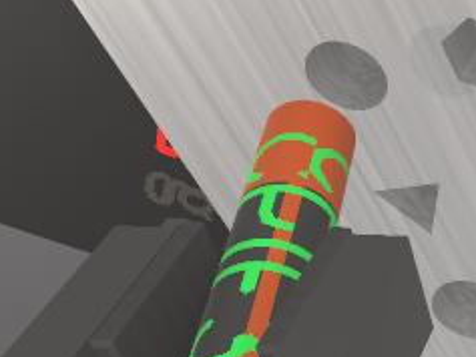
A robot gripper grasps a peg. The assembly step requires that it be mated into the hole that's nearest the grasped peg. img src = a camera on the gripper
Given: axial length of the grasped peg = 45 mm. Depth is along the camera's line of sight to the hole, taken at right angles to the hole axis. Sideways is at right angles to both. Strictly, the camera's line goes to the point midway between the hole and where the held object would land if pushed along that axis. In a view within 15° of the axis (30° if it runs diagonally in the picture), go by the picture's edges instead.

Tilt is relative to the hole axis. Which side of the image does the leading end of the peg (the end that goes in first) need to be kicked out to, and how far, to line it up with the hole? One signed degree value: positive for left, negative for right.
-10°
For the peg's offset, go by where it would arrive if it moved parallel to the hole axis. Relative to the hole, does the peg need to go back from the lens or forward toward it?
Forward toward the lens, 0.8 mm.
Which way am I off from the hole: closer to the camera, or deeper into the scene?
Deeper into the scene.
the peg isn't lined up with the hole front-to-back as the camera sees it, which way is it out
back, away from the camera
